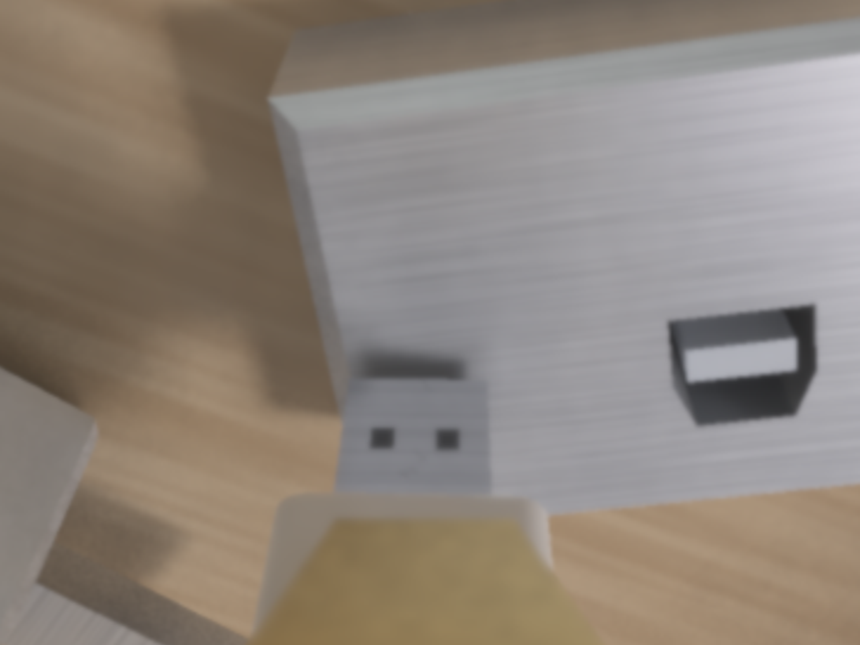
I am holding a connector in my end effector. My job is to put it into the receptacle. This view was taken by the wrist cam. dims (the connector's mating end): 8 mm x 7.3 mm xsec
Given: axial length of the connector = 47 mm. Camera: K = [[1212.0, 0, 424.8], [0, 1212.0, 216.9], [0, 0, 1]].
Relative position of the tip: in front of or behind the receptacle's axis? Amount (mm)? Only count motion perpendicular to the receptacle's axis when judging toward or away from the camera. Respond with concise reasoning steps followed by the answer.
Tip at (418, 427), receptacle at (743, 368)
Gap along the axis ≈ 1.5 mm
Pushed straight in, it lands at (419, 412)
Its miss has a component of 2.0 px away from the viewer
Scale that way ≈ 13.9 px/mm
Offset = 2.0 / 13.9 = 0.1 mm
So: behind, 0.1 mm
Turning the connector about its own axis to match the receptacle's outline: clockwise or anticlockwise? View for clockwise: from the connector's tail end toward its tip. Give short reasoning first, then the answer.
Across its tip, its midline runs from (351, 426) to (485, 428)
Matched to the receptacle, that would run from (352, 434) to (485, 420)
So it's rolled about 9° clockwise
So: anticlockwise
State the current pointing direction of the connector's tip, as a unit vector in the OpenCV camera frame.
[0.02, -0.47, 0.88]
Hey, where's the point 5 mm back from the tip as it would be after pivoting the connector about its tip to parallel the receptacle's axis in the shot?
(415, 481)
